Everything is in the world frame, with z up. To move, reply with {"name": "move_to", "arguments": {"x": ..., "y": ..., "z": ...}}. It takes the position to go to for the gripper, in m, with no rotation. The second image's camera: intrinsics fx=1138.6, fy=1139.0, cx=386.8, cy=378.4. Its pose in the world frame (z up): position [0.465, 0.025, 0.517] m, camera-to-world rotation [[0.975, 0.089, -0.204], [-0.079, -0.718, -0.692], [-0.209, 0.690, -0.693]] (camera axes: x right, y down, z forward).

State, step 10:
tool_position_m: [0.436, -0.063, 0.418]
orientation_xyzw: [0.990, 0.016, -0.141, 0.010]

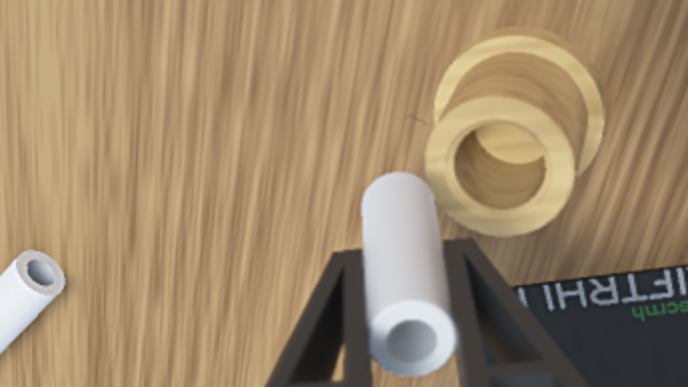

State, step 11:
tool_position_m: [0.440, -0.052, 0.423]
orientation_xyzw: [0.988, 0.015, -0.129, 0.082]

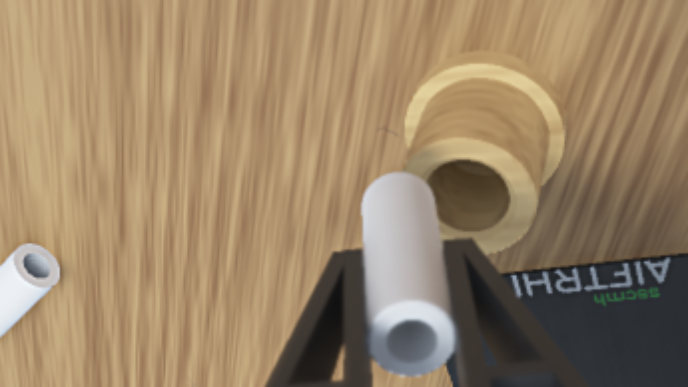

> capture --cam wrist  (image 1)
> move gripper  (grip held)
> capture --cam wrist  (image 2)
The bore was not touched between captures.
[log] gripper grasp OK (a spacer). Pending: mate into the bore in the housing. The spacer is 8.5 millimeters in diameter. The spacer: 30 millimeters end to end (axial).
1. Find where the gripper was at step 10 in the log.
[0.436, -0.063, 0.418]
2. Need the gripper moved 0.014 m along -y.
{"name": "move_to", "arguments": {"x": 0.440, "y": -0.066, "z": 0.423}}
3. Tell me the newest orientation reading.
[0.988, 0.015, -0.129, 0.082]
